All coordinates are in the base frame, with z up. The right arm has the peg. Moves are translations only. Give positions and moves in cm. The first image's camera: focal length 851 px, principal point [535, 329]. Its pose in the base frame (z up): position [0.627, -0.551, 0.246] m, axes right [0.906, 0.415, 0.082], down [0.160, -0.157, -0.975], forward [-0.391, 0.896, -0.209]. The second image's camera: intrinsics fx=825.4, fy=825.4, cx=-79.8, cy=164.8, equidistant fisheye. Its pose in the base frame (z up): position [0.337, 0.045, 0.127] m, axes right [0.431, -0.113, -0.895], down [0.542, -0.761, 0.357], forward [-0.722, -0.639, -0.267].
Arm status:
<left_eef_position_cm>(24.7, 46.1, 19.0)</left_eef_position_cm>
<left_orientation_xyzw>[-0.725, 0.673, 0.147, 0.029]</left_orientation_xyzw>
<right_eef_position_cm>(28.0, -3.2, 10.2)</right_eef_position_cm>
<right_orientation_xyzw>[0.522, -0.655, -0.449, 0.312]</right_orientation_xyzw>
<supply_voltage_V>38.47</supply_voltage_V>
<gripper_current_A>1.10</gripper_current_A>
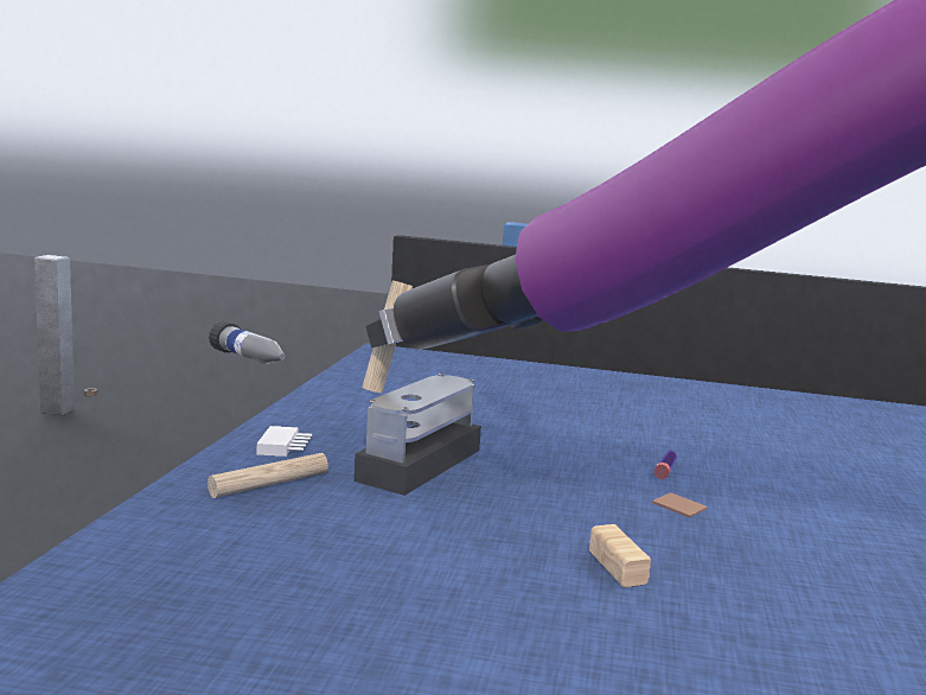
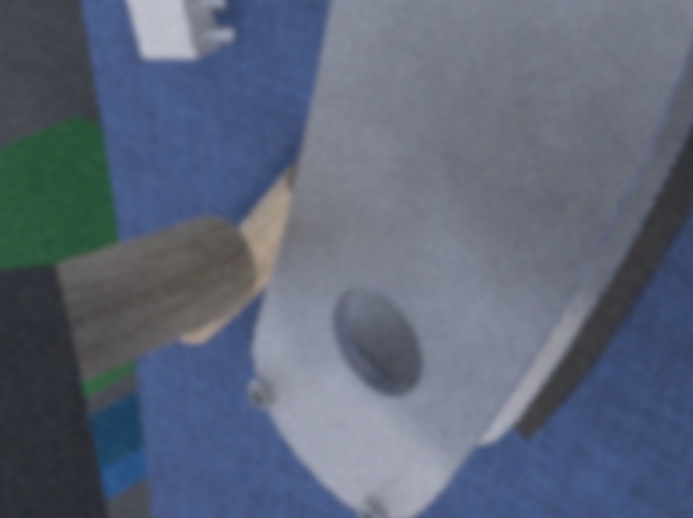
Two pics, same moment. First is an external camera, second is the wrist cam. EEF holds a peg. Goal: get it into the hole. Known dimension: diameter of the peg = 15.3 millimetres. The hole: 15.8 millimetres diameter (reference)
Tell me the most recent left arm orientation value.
[-0.725, 0.673, 0.147, 0.029]
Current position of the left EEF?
(24.7, 46.1, 19.0)
